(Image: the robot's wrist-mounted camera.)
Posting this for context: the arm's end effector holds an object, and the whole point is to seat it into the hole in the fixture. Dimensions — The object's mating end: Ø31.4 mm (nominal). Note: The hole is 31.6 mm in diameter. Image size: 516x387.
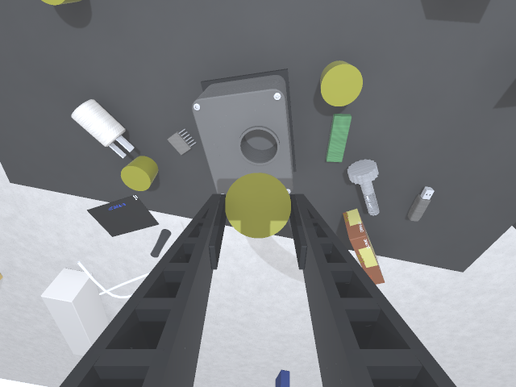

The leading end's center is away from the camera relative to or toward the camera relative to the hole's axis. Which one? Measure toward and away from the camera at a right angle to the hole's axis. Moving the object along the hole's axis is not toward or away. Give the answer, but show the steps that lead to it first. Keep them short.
Leading end at (261, 197), hole at (258, 147)
Gap along the axis ≈ 78.3 mm
Pushed straight in, it lands at (269, 140)
Its miss has a component of 7.9 px toward the camera
Scale that way ≈ 1.09 px/mm
Offset = 7.9 / 1.09 = 7.2 mm
Answer: toward
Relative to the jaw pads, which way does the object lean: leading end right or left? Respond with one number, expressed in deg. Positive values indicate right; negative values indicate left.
4
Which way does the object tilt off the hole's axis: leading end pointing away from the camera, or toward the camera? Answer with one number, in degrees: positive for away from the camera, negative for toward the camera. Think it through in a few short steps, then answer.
Leading end at (261, 197)
20 mm back along its center line: (258, 203)
If it were straight, that would be at (257, 219)
The difference has a component of 13.1 px toward the camera
At about 1.45 px/mm, that's 13.1 / 1.45 = 9.0 mm
Its rear end leans asin(9.0 / 20) = 27° that way, so its leading end points away from the camera
Answer: 27
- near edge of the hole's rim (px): (261, 129)
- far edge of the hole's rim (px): (256, 163)
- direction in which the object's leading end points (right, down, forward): [0.08, -0.15, 0.99]
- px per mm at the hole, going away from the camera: 1.1
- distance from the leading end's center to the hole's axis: 10.5 mm
